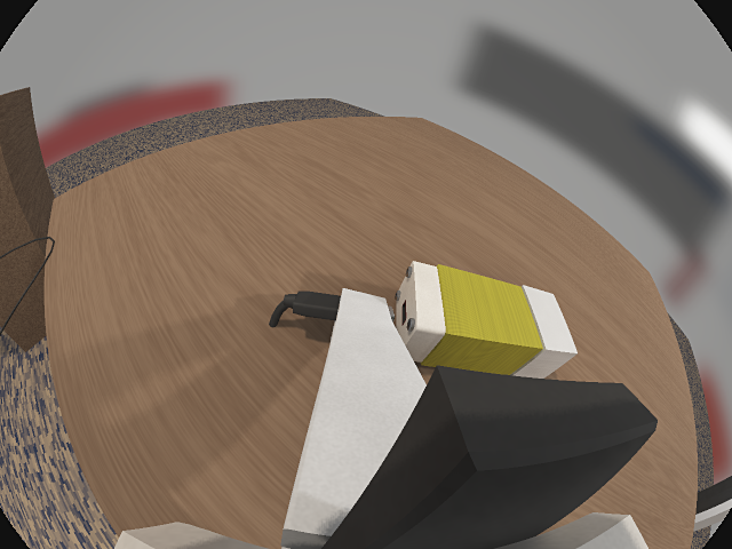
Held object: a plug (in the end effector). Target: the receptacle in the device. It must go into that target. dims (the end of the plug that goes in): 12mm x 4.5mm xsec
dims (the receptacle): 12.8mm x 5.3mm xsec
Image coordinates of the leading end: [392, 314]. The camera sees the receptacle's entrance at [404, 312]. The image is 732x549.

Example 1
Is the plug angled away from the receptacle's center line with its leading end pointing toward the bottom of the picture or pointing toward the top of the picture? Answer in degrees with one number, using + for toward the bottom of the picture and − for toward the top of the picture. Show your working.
Leading end at [392, 314]
50 mm back along its center line: [298, 302]
If it were straight, that would be at [300, 294]
The difference has a component of 7.5 px toward the bottom of the picture
At about 1.91 px/mm, that's 7.5 / 1.91 = 3.9 mm
Its rear end leans asin(3.9 / 50) = 4° that way, so its leading end points toward the top of the picture
Final answer: -4
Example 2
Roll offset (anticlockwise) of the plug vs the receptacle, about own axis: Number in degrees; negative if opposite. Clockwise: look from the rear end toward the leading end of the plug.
26
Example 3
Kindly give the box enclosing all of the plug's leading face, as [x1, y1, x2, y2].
[389, 306, 395, 323]
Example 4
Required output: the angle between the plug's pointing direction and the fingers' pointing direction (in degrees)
87 degrees
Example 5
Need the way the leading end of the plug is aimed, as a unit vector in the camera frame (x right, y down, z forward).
[0.98, 0.14, 0.12]
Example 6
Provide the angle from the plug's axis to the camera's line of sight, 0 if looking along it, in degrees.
77 degrees
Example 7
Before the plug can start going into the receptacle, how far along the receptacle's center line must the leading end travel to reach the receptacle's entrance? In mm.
6.4 mm
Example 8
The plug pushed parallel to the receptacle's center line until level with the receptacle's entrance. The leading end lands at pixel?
[403, 316]
